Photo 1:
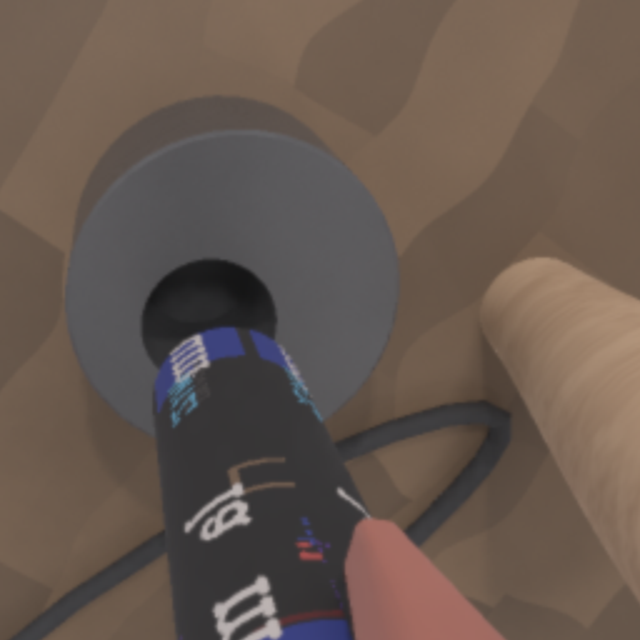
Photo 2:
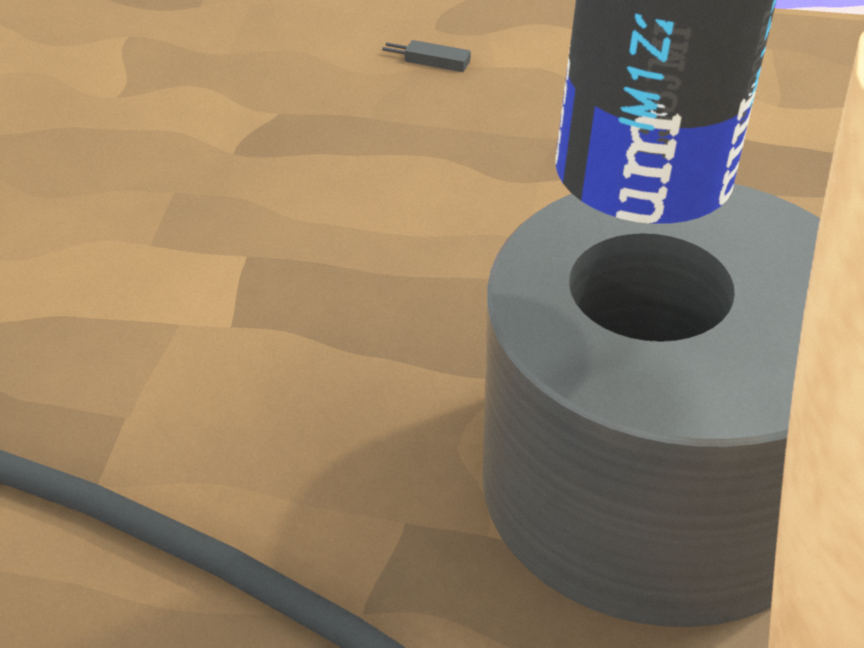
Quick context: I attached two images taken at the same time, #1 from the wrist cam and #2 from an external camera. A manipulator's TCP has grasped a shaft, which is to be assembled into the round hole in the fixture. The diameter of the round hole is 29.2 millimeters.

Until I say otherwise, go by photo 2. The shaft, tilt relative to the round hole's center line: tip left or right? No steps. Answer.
Left

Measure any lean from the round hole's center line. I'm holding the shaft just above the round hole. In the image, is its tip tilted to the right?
No

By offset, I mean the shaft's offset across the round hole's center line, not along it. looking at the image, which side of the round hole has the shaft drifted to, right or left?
left

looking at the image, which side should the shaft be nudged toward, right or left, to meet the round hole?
right

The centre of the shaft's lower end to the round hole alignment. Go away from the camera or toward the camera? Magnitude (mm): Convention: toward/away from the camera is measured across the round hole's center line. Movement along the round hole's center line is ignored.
Away, 4 mm

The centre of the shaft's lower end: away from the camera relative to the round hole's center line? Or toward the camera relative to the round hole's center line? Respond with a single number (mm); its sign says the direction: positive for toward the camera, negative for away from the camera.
+4
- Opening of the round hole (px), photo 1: (208, 325)
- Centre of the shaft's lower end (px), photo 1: (226, 400)
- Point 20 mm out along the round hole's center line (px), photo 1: (216, 358)
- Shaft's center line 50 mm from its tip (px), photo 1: (259, 511)
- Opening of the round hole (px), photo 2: (651, 285)
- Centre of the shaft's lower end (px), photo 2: (644, 169)
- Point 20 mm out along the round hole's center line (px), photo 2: (663, 195)
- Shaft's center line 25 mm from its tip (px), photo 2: (668, 33)
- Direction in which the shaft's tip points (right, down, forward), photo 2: [-0.05, 0.75, 0.67]
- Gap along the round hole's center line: 28 mm
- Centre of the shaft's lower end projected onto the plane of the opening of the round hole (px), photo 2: (629, 298)
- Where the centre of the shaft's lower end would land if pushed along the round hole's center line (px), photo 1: (215, 349)
